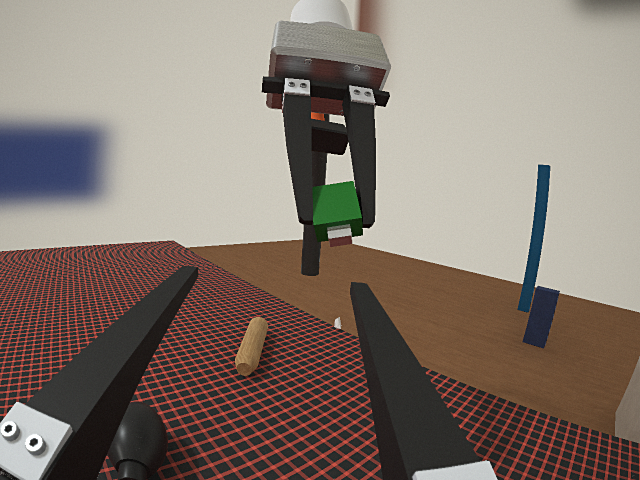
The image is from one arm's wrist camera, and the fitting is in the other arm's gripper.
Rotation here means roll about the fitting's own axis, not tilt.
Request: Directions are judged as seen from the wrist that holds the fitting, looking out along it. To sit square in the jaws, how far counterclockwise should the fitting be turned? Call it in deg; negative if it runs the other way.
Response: 18
